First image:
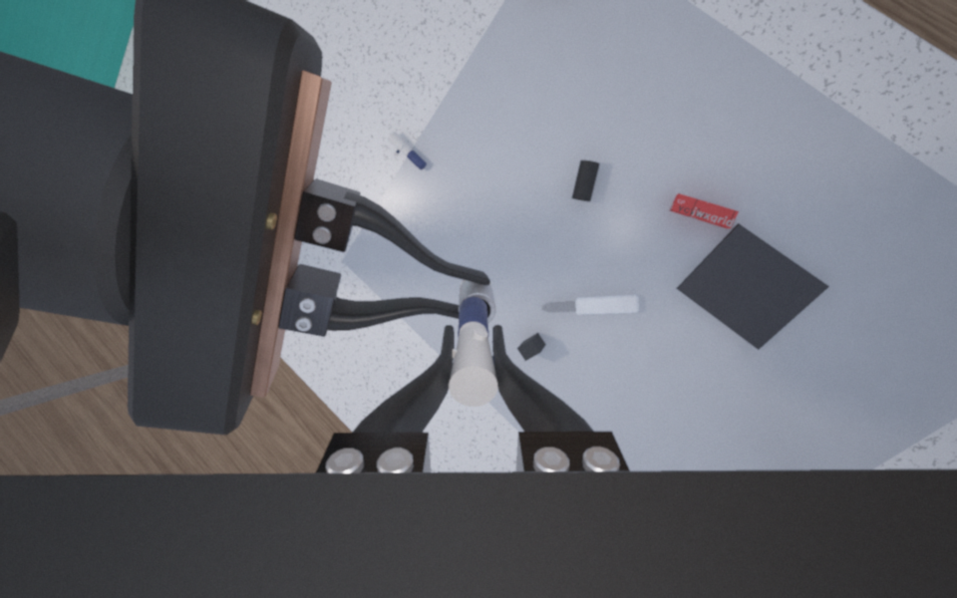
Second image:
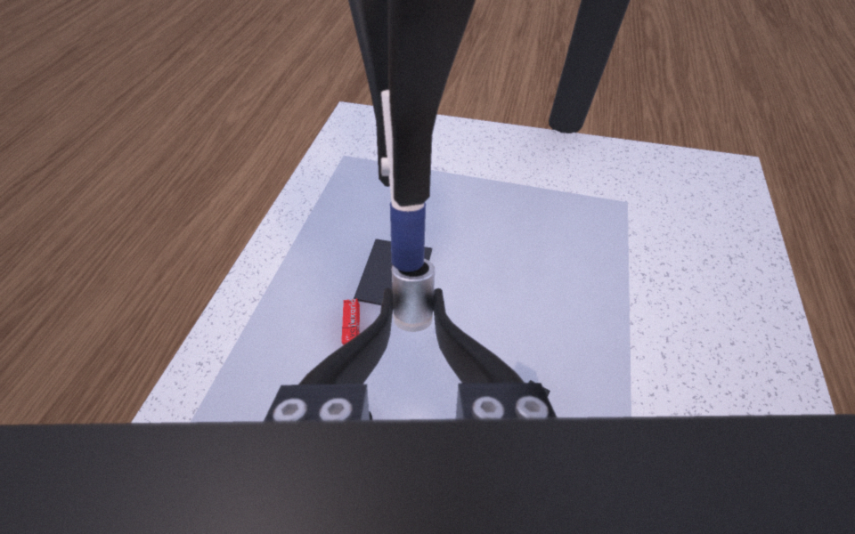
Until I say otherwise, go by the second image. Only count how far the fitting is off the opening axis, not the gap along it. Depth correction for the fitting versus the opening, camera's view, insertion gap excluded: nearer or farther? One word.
farther
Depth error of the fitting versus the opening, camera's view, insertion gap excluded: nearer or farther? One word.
nearer
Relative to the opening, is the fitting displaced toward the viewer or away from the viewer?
Toward the viewer
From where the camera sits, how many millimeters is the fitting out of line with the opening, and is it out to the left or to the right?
1.9 mm, to the left
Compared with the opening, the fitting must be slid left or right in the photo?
Right
